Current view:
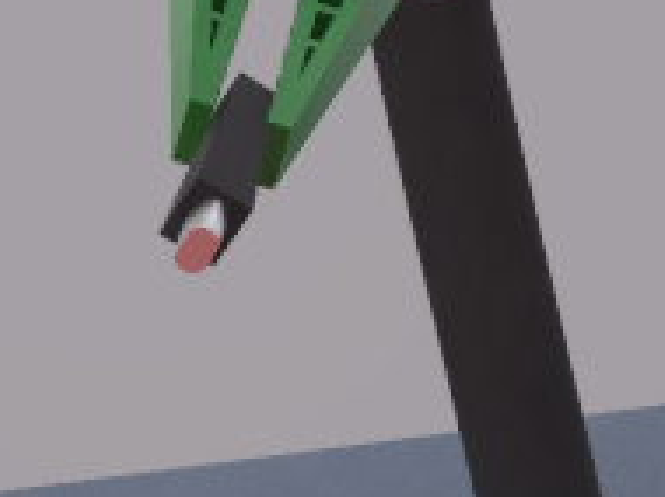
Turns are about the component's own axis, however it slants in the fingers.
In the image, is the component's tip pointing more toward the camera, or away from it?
toward

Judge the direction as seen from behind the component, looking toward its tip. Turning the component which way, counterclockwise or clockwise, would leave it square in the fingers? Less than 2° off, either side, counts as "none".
clockwise

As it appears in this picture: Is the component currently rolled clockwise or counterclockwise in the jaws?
clockwise
